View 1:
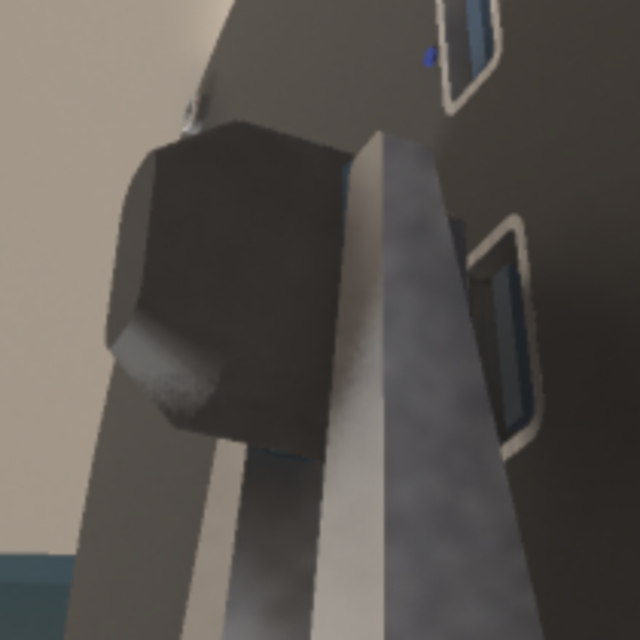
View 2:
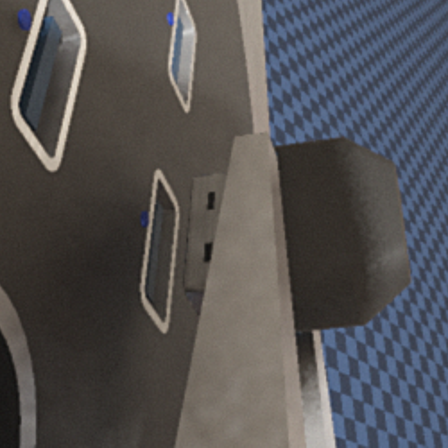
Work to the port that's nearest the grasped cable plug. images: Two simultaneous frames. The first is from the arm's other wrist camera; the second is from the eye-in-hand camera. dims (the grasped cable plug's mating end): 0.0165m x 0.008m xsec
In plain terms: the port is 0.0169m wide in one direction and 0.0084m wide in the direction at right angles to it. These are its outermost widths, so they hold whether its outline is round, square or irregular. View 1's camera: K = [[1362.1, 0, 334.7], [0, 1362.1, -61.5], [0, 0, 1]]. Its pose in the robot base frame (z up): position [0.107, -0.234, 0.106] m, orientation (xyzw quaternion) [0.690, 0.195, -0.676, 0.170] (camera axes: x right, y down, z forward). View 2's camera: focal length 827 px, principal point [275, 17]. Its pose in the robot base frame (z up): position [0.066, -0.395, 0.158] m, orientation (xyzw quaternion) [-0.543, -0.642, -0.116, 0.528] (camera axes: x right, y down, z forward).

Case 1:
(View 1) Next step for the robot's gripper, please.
It's lined up and straight, so slide it straight in.

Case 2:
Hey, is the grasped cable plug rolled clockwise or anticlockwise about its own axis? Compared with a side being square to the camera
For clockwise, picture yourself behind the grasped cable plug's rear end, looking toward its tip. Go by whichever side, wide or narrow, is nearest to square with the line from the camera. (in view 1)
Anticlockwise
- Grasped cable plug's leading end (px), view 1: [446, 328]
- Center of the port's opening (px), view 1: [497, 340]
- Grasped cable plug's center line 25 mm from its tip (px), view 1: [147, 250]
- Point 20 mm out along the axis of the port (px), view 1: [268, 280]
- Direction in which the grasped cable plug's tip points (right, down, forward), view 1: [0.90, 0.32, 0.31]
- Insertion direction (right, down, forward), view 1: [0.90, 0.32, 0.31]
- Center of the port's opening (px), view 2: [161, 248]
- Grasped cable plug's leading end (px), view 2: [196, 245]
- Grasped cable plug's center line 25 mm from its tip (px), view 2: [391, 221]
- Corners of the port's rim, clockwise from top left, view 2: [157, 174], [176, 209], [164, 326], [143, 294]
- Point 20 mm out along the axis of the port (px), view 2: [314, 230]
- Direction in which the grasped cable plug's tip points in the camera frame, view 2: [-0.98, 0.16, 0.15]
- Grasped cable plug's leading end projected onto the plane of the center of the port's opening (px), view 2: [161, 249]
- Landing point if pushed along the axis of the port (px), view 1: [497, 341]

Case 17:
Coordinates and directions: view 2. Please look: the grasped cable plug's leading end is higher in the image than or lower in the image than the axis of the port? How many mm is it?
0 mm
